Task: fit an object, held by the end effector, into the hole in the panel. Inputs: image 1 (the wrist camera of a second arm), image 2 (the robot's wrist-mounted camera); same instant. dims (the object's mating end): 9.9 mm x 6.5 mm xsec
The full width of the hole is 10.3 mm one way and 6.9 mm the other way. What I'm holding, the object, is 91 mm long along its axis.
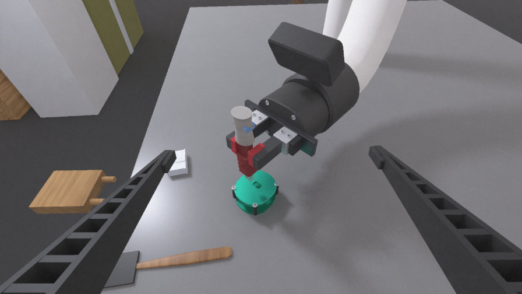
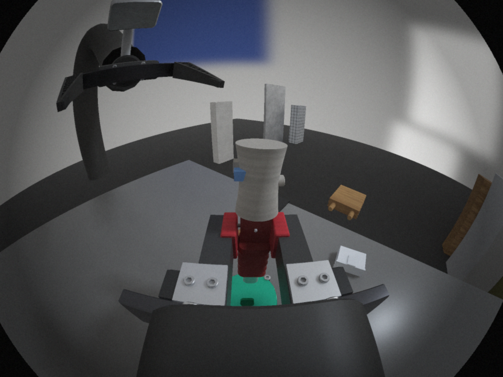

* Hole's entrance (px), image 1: (257,185)
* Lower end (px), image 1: (249,179)
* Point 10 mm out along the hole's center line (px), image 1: (257,179)
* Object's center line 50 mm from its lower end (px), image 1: (245,147)
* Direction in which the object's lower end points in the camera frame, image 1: [0.04, 0.70, 0.71]
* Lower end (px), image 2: (250,280)
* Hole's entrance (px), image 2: (247,301)
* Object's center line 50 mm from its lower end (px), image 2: (255,227)
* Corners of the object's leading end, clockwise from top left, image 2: (245,277), (255,278), (255,283), (245,283)
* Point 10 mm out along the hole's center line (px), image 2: (247,296)
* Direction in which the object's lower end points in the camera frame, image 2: [-0.03, 0.88, 0.48]
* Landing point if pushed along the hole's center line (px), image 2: (249,291)
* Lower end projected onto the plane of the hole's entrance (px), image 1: (250,188)

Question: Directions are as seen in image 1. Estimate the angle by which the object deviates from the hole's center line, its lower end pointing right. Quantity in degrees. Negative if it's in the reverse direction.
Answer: 2

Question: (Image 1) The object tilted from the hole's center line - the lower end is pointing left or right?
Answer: Right

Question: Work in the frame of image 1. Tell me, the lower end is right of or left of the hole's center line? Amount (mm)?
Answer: Left, 8 mm

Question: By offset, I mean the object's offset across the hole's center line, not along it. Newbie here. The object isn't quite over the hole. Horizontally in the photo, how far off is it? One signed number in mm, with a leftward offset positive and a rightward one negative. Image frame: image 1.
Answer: +8 mm

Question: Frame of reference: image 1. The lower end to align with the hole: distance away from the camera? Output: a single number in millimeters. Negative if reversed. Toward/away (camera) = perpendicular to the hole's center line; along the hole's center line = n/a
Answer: 5

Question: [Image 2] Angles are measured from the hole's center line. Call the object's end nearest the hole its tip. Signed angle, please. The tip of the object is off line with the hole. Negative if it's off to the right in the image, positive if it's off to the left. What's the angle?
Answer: 2°

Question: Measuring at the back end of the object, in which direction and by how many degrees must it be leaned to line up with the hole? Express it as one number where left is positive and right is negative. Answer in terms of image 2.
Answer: +2°
